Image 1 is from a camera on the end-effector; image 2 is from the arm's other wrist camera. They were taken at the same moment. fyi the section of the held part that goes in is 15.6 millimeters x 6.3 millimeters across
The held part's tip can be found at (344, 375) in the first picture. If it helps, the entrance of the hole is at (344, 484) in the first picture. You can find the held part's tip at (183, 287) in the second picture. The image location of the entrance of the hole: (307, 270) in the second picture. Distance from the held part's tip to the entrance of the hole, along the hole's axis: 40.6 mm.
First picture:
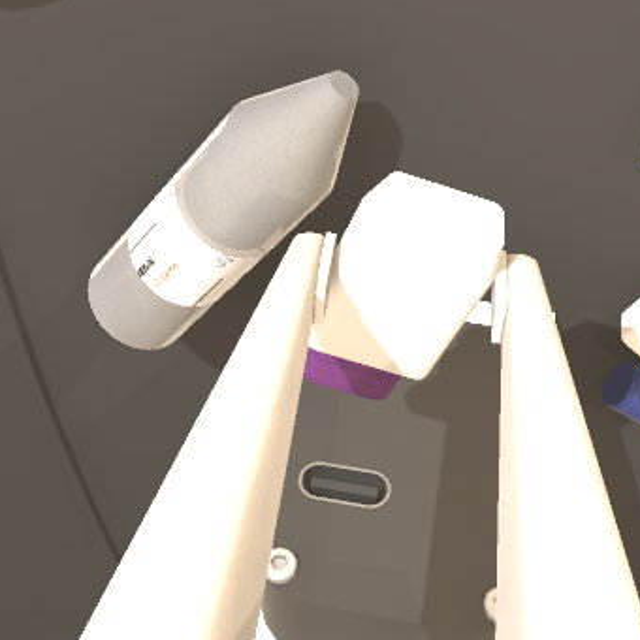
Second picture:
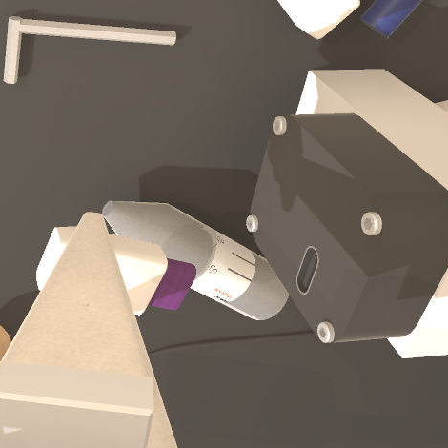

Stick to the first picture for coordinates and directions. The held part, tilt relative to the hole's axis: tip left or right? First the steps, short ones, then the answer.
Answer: Tip at (344, 375)
30 mm back along its center line: (412, 264)
If it were straight, that would be at (345, 249)
The difference has a component of 67.0 px right
At about 7.2 px/mm, that's 67.0 / 7.2 = 9.3 mm
Its tail end leans asin(9.3 / 30) = 18° that way, so its tip points left
So: Left
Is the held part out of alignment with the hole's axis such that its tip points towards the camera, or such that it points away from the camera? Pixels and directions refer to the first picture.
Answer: Away
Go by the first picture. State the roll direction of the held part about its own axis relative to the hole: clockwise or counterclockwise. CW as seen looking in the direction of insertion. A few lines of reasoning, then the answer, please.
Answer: Across its tip, its midline runs from (298, 361) to (390, 388)
Matched to the hole, that would run from (298, 359) to (389, 391)
So it's rolled about 4° counterclockwise
So: Counterclockwise
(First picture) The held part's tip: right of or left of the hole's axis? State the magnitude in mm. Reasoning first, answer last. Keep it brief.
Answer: Tip at (344, 375), hole at (344, 484)
Gap along the axis ≈ 40.6 mm
Pushed straight in, it lands at (343, 506)
Its miss has a component of 1.2 px left
Scale that way ≈ 5.51 px/mm
Offset = 1.2 / 5.51 = 0.2 mm
So: Left, 0.2 mm
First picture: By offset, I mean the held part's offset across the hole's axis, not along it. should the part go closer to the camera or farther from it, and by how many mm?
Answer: farther from the camera, 4.5 mm
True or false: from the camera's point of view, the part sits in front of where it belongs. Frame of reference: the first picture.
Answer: True
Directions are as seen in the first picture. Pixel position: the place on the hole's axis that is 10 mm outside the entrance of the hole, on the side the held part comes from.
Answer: (344, 455)
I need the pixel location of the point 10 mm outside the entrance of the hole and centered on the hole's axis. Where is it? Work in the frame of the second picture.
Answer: (276, 272)
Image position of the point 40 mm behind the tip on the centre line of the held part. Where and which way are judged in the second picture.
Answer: (55, 260)
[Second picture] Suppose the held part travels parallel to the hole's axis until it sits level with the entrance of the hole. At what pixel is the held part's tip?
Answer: (314, 278)
